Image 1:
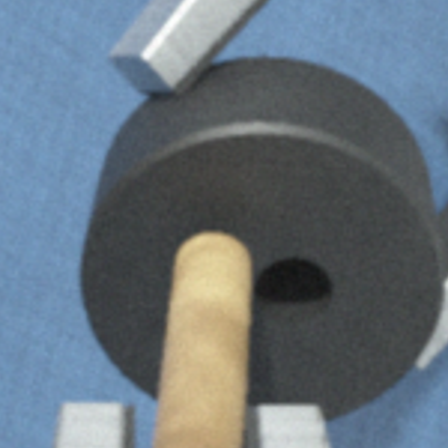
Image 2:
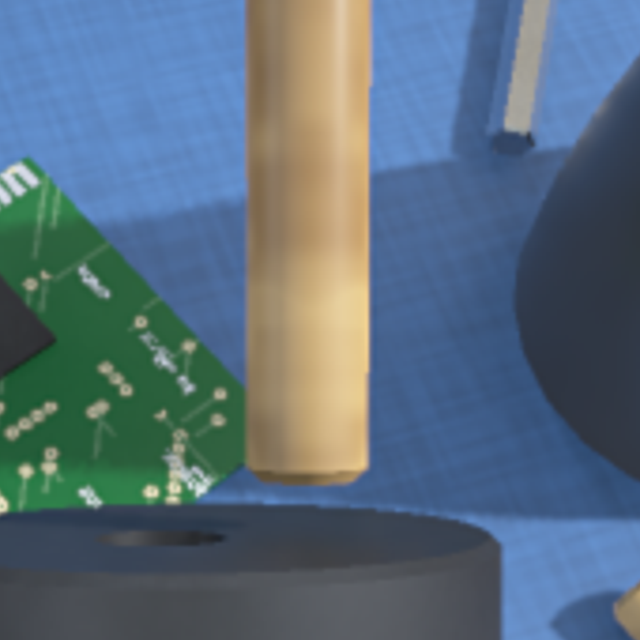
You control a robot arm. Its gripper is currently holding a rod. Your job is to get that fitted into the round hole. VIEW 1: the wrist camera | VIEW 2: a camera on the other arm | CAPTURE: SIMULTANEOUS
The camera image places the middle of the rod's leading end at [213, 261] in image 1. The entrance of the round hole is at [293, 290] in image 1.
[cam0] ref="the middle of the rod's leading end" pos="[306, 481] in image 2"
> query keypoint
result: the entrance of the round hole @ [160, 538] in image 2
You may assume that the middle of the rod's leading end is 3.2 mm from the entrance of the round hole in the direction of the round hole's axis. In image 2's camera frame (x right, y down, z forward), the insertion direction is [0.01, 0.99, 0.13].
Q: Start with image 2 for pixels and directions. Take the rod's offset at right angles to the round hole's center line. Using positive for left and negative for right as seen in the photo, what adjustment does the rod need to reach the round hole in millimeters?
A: +9.3 mm
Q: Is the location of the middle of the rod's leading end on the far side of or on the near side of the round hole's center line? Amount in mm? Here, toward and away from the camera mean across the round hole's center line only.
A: Far side, 3.8 mm
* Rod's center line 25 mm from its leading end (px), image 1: [201, 410]
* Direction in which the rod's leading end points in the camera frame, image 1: [0.07, -0.53, 0.84]
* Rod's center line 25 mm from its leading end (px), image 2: [307, 84]
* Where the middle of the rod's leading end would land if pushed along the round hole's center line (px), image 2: [306, 530]
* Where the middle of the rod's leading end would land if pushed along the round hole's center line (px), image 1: [215, 245]
